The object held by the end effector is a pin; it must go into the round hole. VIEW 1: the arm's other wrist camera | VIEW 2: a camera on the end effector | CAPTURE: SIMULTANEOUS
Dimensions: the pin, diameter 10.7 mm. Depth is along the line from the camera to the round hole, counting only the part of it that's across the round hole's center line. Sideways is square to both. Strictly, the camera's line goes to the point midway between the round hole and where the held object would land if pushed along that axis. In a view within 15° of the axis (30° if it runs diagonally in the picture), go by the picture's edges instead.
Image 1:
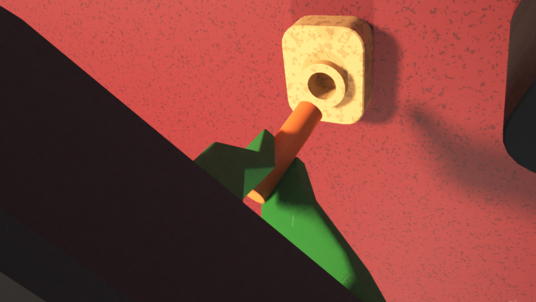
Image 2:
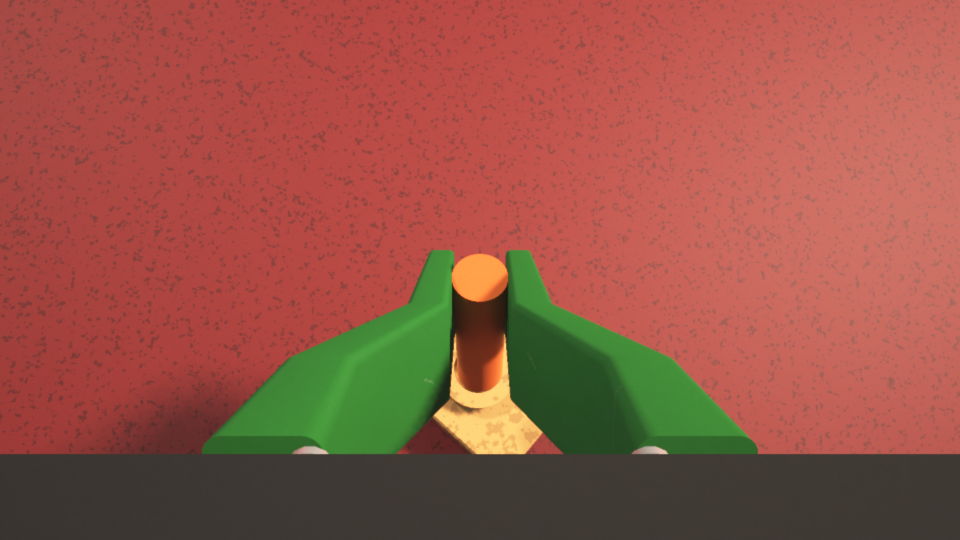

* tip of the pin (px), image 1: [310, 110]
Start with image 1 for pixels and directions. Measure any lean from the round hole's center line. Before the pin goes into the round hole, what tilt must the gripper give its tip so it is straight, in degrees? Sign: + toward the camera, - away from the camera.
-21.8°
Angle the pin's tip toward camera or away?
away
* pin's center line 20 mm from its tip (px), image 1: [283, 149]
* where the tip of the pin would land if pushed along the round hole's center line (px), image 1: [328, 87]
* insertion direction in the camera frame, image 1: [0.44, -0.56, 0.70]
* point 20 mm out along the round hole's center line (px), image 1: [303, 109]
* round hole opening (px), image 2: [478, 368]
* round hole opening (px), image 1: [321, 86]
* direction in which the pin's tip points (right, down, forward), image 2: [0.00, 0.55, 0.84]
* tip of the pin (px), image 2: [480, 370]
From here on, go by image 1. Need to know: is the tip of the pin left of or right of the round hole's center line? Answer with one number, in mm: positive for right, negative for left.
2.4
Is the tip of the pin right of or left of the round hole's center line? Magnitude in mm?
2.4 mm right
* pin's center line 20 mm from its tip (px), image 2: [480, 330]
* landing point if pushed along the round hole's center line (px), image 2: [470, 376]
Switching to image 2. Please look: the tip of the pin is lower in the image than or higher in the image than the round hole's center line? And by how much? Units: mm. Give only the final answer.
2.2 mm lower
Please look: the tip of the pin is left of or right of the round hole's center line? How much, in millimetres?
1.9 mm left
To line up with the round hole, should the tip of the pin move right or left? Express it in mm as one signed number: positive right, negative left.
1.9
